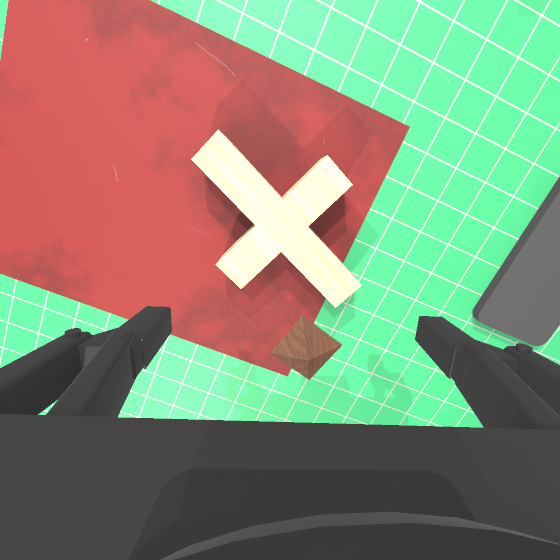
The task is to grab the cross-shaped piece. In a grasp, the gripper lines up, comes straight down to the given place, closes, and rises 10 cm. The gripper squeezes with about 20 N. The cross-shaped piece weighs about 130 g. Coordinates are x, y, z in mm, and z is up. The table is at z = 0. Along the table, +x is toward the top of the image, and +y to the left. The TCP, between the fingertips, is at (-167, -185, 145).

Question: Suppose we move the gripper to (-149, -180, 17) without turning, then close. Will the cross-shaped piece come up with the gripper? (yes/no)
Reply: yes

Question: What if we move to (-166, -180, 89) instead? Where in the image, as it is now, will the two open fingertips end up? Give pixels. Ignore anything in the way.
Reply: (194, 278) and (369, 284)

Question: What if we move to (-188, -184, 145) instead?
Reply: (175, 362) and (409, 369)

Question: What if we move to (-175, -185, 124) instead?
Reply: (187, 314) and (396, 322)

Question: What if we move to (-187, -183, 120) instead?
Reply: (187, 334) and (387, 341)
